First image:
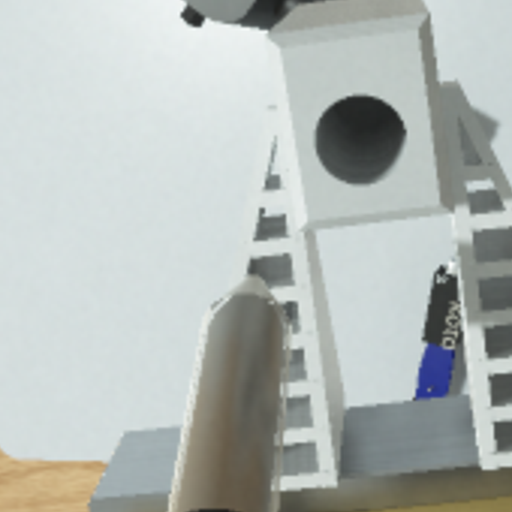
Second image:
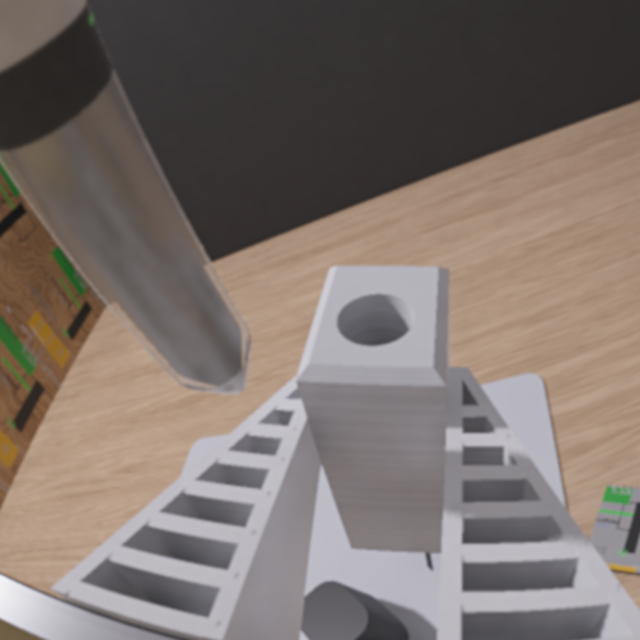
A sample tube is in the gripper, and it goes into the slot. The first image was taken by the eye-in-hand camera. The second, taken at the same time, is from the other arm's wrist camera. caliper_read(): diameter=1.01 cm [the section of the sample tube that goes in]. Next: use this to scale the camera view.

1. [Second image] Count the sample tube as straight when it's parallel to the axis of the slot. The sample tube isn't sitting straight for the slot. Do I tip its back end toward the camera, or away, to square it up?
Away
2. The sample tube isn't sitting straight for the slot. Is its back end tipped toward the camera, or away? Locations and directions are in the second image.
Toward
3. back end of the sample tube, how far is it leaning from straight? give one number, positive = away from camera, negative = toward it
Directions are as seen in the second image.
-15°
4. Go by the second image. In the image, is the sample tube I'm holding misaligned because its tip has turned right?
Yes
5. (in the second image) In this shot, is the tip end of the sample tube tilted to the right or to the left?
It's tilted to the right.
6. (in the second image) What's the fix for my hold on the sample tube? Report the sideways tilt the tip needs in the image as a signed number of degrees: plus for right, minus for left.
-7°
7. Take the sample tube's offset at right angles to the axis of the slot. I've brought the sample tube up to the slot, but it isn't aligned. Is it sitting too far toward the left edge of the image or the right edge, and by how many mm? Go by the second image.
The left edge, 19.3 mm
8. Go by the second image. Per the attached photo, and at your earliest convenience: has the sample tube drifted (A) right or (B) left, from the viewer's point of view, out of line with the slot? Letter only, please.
B
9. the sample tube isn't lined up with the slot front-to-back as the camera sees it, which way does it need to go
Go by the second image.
back, away from the camera
